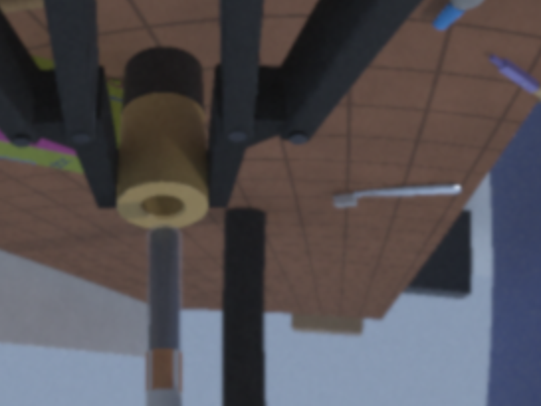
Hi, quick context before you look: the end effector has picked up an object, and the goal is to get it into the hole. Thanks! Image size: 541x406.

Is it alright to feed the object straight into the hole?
Yes. It's lined up and straight, so guide it straight in.
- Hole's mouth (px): (162,207)
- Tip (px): (164,230)
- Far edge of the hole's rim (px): (162,218)
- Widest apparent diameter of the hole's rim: 43 px
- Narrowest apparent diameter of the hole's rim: 22 px
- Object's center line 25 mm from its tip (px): (164,306)
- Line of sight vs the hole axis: 58°
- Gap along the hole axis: 8.1 mm
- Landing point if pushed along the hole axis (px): (164,208)
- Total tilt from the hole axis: 0°
